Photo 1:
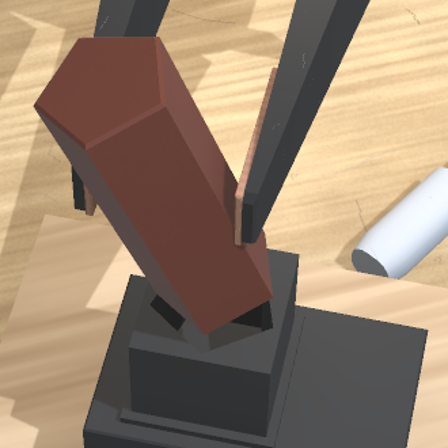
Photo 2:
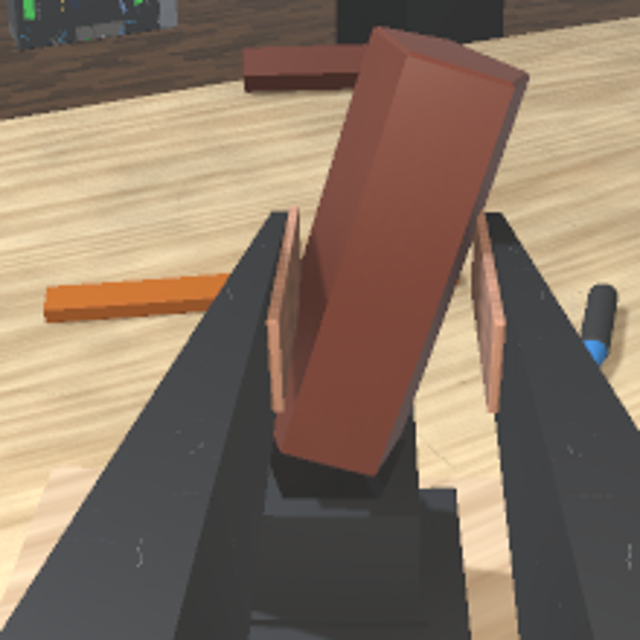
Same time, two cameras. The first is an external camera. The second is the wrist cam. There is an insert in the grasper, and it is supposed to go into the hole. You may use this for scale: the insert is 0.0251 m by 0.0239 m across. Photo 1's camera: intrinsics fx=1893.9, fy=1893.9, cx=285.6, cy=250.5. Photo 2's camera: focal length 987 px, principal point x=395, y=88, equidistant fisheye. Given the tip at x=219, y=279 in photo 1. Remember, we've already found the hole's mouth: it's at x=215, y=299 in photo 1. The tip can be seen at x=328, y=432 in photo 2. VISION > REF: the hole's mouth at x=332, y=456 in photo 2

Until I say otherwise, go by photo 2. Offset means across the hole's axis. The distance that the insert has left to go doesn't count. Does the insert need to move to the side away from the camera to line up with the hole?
Yes

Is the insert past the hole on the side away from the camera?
No

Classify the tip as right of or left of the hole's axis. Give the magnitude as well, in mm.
0.5 mm left

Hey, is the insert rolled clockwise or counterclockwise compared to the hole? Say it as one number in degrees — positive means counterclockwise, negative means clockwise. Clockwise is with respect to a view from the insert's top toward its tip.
-1

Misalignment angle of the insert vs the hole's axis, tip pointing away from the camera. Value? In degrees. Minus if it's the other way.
-7

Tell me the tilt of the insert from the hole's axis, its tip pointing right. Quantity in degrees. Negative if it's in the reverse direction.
-17

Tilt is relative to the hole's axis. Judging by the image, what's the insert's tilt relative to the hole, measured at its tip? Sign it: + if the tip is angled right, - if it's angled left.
-17°

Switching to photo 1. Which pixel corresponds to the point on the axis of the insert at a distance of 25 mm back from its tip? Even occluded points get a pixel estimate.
x=179, y=213

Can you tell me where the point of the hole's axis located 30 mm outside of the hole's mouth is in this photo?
x=217, y=210

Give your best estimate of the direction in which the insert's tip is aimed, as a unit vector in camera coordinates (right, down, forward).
[0.27, 0.51, 0.81]

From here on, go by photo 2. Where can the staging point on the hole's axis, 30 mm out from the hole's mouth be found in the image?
x=328, y=311

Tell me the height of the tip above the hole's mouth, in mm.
6.1

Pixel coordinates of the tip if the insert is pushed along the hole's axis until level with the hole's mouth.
x=329, y=459

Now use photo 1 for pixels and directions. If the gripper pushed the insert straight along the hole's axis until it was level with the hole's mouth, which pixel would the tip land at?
x=218, y=296

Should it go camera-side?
Yes.

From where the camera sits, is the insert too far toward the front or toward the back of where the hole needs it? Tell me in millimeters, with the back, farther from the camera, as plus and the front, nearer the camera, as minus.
+0.7 mm
